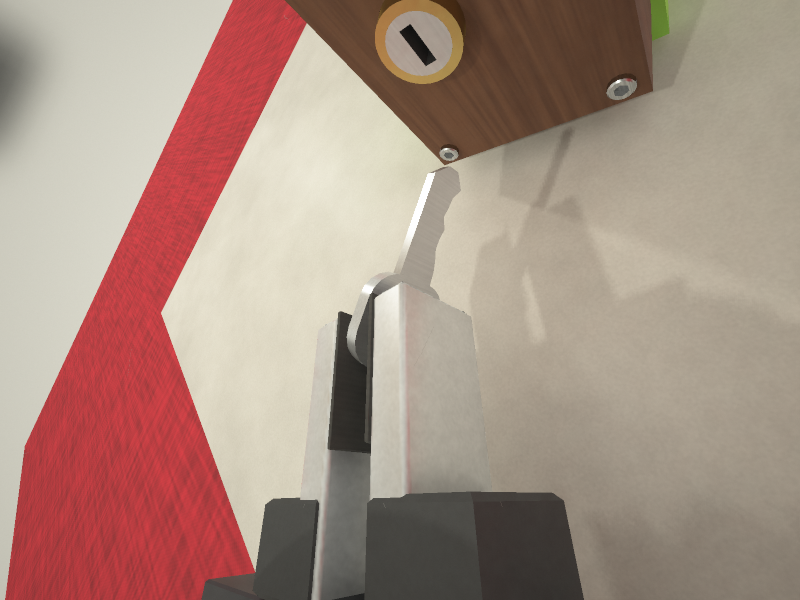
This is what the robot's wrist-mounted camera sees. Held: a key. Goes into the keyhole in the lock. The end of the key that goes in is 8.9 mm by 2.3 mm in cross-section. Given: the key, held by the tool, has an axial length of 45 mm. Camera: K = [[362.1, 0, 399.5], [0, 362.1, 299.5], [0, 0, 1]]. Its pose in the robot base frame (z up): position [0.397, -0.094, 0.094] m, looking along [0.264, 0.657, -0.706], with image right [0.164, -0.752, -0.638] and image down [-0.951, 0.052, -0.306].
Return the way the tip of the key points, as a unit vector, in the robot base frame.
[0.95, -0.29, 0.07]
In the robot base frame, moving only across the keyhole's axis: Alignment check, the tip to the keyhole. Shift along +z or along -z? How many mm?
+z, 11.2 mm
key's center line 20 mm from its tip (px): (419, 258)
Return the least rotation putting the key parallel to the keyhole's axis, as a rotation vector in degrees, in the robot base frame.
[0, 4, 17]
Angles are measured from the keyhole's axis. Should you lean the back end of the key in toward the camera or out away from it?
toward
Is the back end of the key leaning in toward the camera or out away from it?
away
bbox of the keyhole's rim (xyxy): [399, 23, 436, 66]
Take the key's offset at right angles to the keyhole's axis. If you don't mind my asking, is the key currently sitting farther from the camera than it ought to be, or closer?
farther
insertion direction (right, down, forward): [0.16, -0.95, 0.26]
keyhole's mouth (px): (418, 46)
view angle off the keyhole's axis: 40 deg
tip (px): (450, 169)
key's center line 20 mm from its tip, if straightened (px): (437, 256)
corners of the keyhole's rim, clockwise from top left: (399, 31), (410, 23), (436, 59), (425, 66)
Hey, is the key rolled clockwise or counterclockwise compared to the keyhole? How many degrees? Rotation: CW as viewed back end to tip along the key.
counterclockwise, 7 deg
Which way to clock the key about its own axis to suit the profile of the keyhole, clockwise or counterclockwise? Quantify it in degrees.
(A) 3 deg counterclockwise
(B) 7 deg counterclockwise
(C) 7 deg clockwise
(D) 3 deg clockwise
C
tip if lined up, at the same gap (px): (398, 145)
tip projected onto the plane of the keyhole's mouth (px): (464, 73)
